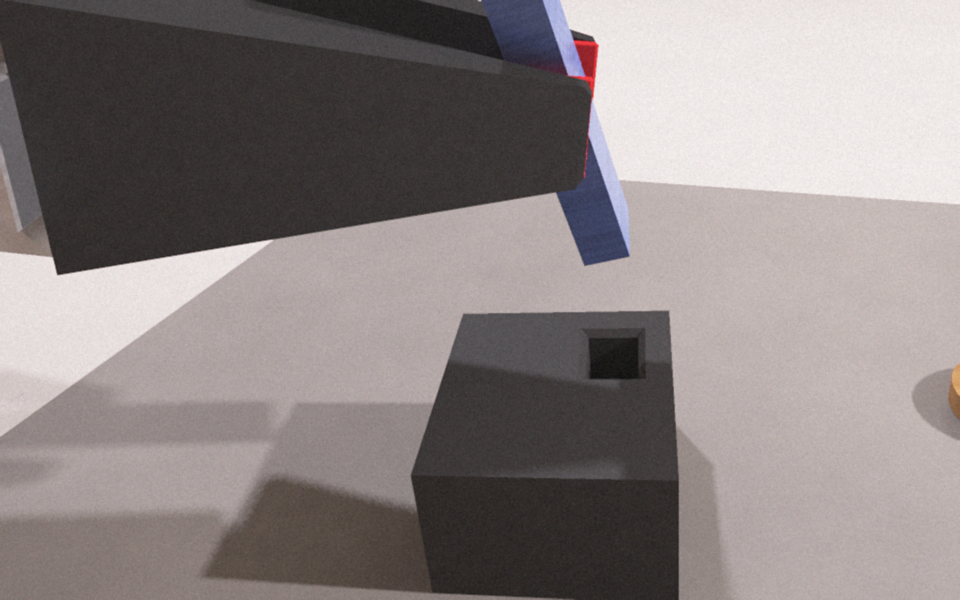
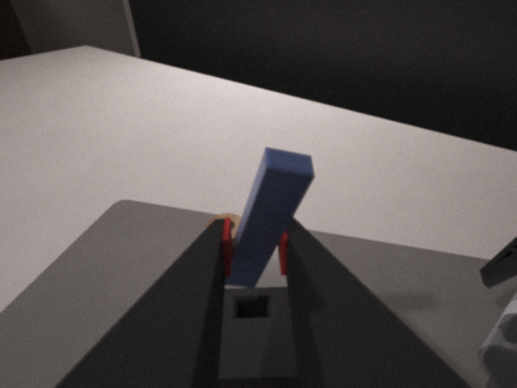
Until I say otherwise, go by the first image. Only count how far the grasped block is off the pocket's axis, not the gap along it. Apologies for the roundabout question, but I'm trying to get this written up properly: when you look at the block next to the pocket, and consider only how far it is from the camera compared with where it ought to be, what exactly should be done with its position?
Move it closer to the camera
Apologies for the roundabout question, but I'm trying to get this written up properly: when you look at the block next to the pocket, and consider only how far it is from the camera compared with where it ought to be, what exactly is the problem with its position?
It's too far from the camera
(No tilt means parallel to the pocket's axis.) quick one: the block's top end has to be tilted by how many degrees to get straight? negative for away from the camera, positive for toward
-14.3°
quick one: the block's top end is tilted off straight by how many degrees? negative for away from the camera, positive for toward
+14.3°
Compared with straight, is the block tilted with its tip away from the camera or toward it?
It's tilted with its tip away from the camera.
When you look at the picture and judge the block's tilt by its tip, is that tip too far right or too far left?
The tip is too far right.
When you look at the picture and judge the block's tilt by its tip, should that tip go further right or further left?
The tip should go further left.
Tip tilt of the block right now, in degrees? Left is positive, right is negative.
-13.1°
